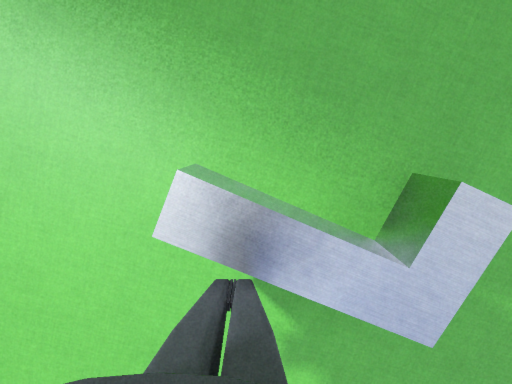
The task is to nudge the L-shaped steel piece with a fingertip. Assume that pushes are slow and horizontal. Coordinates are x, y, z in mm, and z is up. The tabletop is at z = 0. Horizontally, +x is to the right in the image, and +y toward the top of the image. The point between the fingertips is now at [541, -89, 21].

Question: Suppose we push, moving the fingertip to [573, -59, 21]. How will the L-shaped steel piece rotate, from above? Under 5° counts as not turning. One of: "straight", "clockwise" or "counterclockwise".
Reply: clockwise

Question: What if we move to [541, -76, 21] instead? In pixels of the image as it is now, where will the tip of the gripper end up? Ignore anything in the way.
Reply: [232, 255]

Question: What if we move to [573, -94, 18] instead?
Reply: [300, 289]

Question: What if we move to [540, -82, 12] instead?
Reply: [233, 258]

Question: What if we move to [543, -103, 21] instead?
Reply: [238, 308]
